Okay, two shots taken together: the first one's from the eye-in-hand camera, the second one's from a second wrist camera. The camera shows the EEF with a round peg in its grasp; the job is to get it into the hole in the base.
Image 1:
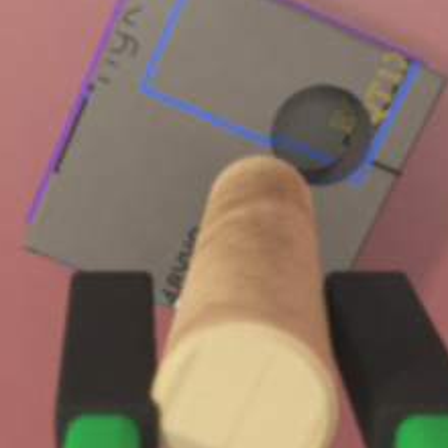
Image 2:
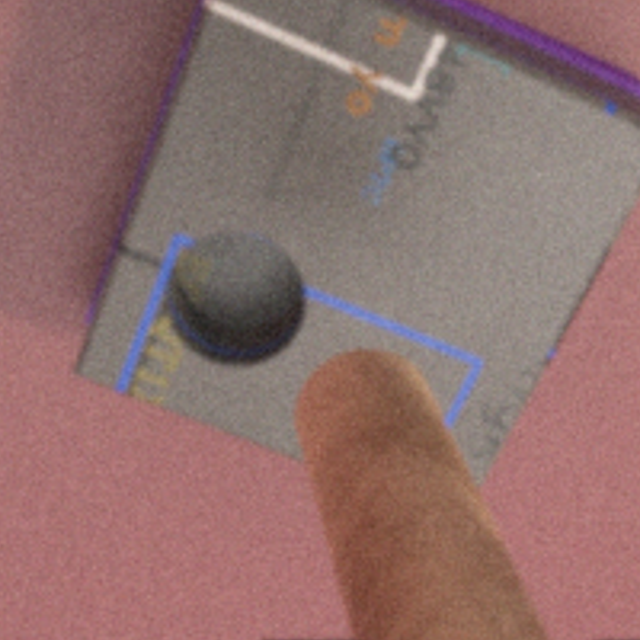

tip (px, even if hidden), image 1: [260, 204]
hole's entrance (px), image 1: [321, 136]
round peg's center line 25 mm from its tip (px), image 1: [257, 244]
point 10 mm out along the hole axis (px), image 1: [330, 144]
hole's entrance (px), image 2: [235, 300]
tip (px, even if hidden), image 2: [362, 410]
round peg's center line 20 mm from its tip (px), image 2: [391, 487]
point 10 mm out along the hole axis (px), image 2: [231, 325]
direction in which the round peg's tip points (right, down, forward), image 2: [-0.14, -0.52, 0.84]
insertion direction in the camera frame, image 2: [0.00, -0.52, 0.85]
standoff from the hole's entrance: 4.68 cm
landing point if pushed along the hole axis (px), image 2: [356, 279]
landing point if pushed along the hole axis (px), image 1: [233, 152]
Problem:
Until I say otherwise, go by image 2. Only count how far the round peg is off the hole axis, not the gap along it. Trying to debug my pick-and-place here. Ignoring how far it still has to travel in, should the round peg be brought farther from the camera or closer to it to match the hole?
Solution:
Farther
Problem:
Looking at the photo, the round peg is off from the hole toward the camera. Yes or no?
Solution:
Yes
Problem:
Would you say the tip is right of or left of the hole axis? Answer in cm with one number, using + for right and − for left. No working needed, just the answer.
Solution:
1.80
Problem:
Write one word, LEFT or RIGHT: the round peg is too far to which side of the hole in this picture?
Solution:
RIGHT
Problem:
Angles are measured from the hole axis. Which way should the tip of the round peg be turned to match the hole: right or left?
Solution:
Right
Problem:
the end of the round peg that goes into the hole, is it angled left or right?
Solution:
left
